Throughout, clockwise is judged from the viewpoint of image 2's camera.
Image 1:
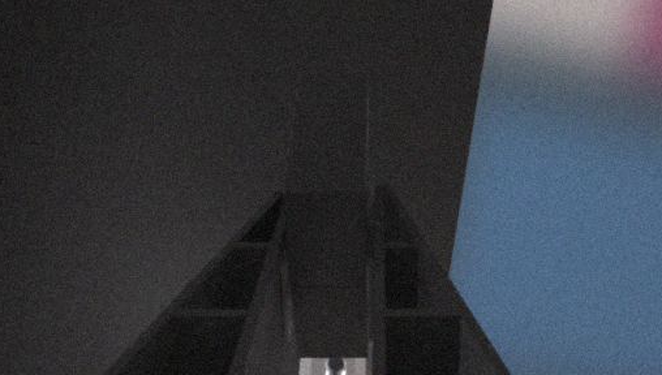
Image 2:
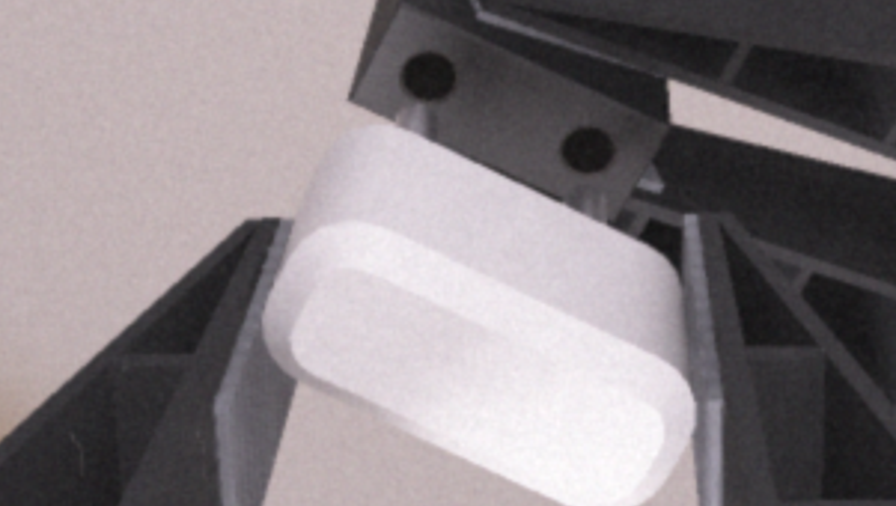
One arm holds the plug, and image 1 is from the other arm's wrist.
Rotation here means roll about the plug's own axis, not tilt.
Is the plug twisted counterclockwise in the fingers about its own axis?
No
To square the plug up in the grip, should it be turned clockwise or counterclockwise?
Counterclockwise
